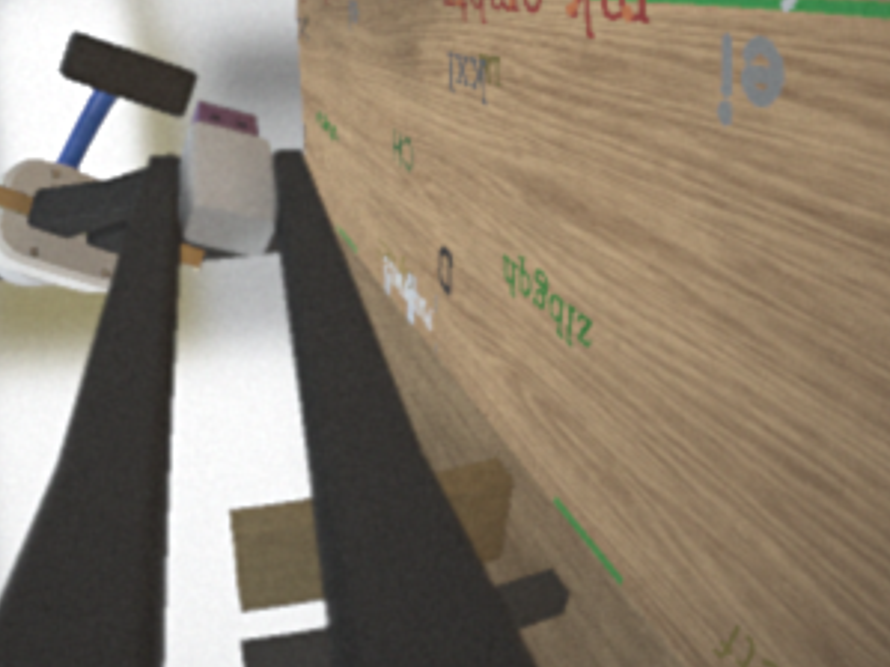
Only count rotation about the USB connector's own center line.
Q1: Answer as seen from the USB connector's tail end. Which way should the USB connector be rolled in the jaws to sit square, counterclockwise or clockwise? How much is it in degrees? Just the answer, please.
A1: counterclockwise, 20 degrees
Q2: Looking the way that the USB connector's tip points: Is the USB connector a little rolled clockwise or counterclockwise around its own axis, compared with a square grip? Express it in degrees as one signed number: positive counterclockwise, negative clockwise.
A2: -20
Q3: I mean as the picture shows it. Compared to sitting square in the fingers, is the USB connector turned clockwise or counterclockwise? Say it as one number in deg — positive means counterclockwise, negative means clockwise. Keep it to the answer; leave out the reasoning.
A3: -20
